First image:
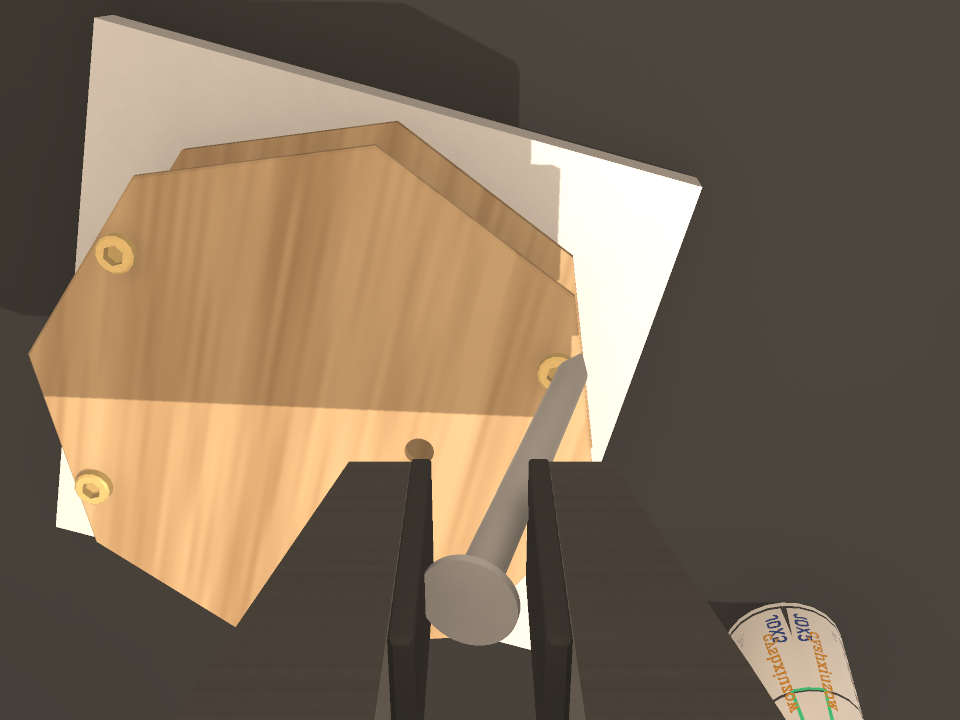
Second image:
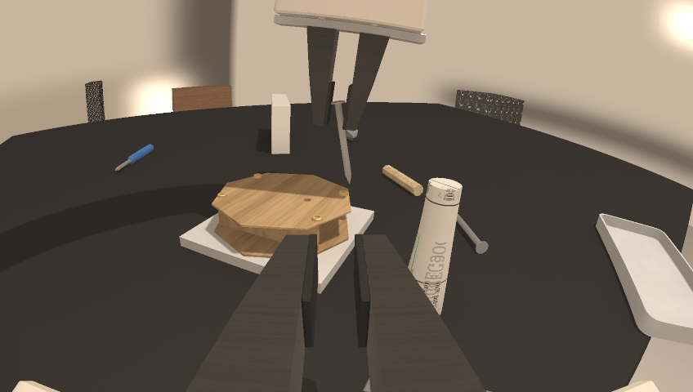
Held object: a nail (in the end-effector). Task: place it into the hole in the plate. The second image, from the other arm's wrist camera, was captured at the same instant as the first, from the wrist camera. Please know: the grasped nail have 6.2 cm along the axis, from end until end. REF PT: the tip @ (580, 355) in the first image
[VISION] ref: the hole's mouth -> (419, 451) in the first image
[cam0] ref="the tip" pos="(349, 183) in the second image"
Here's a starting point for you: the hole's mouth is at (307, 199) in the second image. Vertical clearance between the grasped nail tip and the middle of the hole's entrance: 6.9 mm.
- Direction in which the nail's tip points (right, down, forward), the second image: [0.15, 0.92, 0.37]
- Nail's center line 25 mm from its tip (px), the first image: (547, 429)

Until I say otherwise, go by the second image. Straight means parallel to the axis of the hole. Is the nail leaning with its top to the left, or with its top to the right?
Top to the left

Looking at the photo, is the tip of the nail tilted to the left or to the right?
To the right.

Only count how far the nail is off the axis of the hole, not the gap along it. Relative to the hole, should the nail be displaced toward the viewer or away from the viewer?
Toward the viewer

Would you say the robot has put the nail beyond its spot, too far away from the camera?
Yes
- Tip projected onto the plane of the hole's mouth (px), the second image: (348, 191)
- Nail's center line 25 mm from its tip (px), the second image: (344, 151)
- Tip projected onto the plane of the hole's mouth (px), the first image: (579, 338)
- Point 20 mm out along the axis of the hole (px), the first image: (401, 513)

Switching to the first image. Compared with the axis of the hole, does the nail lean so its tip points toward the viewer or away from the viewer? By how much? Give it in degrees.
2° toward
